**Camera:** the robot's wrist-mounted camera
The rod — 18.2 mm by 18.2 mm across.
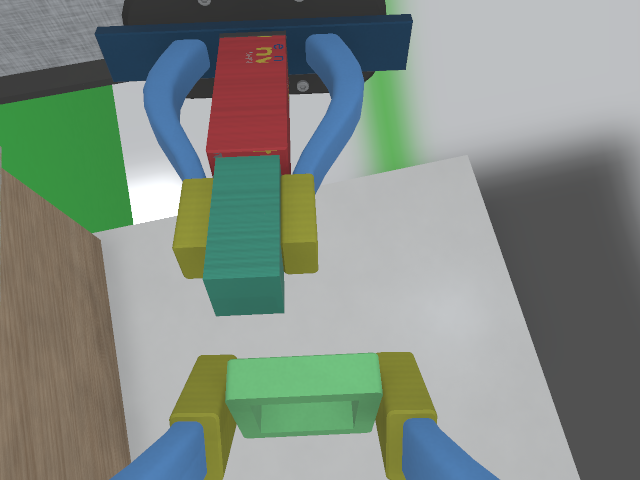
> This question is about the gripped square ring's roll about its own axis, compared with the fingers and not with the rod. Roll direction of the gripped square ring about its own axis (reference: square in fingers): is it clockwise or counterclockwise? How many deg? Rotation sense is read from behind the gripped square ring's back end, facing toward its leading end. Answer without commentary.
0°
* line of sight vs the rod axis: 60°
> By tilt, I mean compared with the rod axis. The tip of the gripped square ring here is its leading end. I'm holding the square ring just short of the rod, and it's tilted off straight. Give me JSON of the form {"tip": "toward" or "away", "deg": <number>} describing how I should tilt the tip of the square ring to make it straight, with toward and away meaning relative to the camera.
{"tip": "away", "deg": 2}
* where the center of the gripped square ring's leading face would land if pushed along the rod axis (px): (302, 304)
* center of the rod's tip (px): (245, 297)
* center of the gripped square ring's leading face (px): (304, 380)
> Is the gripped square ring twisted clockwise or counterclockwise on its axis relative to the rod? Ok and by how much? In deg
0°
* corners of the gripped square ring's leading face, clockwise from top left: (226, 358), (378, 351), (367, 398), (245, 404)
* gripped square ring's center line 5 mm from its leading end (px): (305, 402)
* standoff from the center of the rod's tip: 20.5 mm
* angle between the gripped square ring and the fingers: 41°
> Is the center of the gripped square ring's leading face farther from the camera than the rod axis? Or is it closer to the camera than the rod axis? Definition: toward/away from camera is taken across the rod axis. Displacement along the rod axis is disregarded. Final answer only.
farther
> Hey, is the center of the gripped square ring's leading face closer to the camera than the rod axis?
no
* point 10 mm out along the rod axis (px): (244, 333)
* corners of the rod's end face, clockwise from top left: (202, 279), (279, 276), (284, 313), (215, 316)
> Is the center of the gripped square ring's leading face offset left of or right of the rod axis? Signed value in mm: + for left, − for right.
-14.3
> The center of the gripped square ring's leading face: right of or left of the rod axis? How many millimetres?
14.3 mm right
